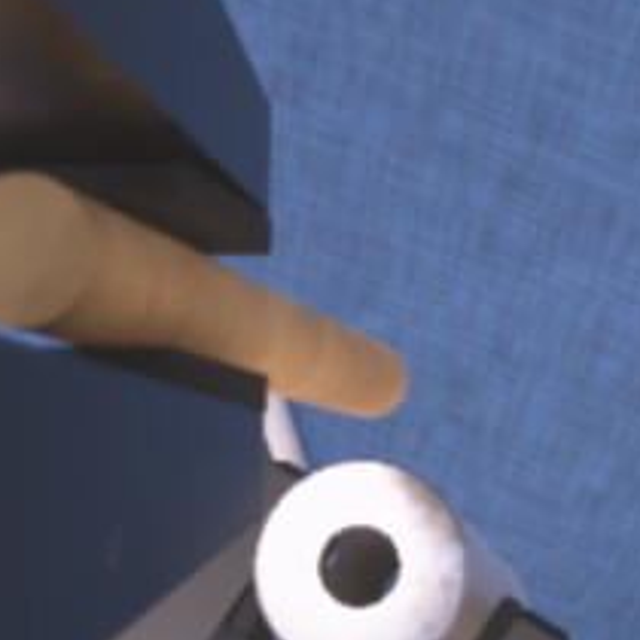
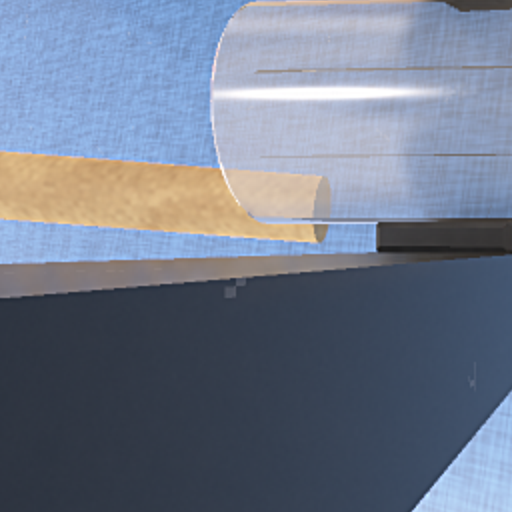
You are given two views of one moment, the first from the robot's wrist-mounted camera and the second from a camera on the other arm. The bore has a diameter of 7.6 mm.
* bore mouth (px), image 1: (359, 566)
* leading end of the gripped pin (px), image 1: (369, 379)
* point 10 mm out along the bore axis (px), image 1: (333, 551)
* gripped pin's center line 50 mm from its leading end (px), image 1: (190, 313)
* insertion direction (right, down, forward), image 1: [0.20, 0.17, 0.96]
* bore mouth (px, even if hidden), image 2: (263, 113)
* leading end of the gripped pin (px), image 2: (322, 209)
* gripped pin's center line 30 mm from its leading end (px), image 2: (22, 186)
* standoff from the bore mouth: 0.7 mm
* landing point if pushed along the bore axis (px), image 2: (329, 209)
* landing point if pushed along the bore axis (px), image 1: (371, 381)
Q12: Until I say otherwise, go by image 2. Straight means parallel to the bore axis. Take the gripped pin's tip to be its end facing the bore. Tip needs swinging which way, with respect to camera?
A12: Toward the camera.
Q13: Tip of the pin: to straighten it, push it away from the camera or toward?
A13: Toward
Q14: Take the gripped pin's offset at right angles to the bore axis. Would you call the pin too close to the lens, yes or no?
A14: No
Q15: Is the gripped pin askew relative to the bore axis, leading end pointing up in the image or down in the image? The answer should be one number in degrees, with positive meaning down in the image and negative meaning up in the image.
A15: 5
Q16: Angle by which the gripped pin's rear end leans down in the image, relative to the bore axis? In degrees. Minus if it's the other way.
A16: -5
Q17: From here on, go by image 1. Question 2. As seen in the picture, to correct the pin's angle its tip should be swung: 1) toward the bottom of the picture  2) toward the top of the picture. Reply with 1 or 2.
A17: 1
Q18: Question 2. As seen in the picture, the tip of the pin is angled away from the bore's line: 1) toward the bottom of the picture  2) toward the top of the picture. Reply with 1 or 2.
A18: 2
